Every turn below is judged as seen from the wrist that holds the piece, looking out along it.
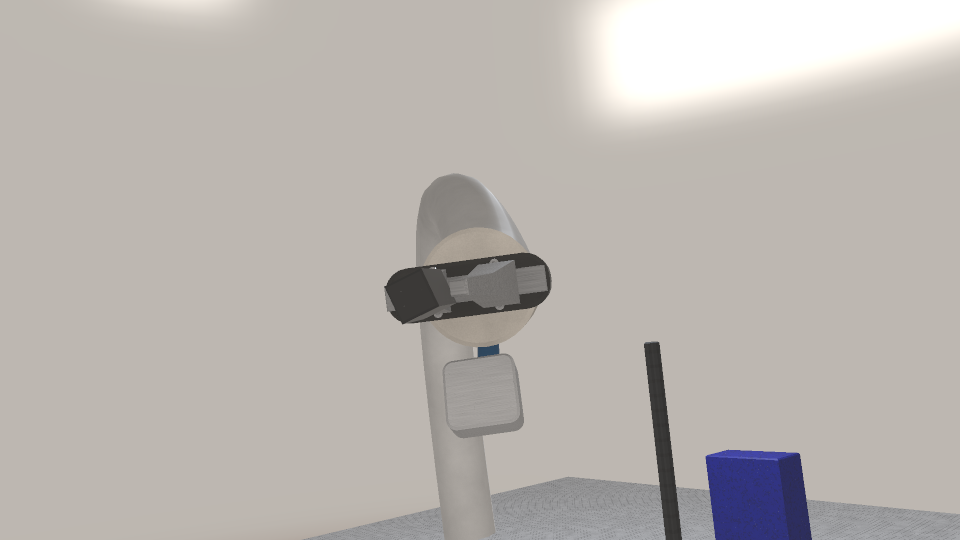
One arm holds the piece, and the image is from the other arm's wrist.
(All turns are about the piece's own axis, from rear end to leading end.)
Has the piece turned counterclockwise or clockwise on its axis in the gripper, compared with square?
Clockwise
